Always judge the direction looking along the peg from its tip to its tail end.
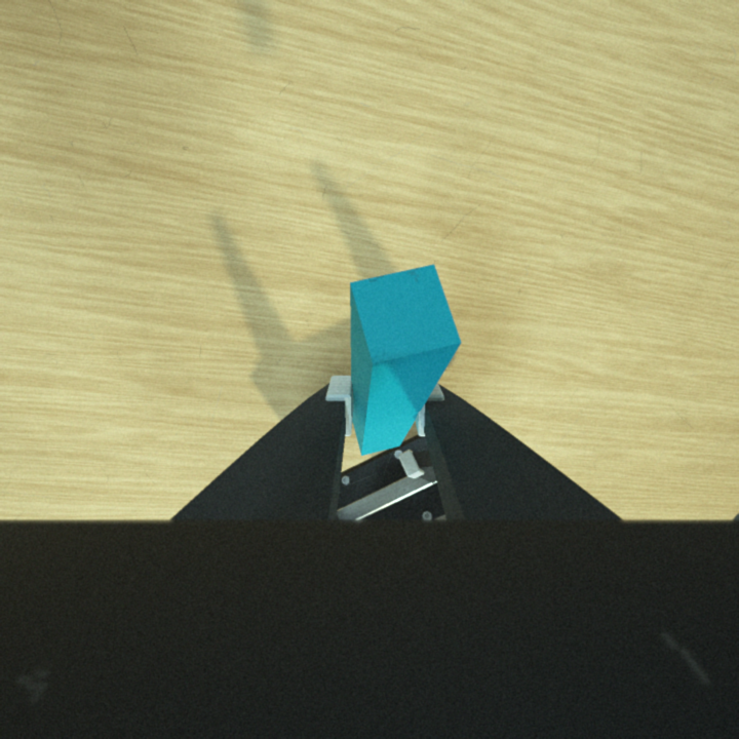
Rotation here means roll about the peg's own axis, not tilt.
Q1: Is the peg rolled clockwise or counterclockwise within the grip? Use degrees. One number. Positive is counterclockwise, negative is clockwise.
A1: -14.8
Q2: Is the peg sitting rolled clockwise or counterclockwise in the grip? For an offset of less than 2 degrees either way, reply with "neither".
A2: Clockwise
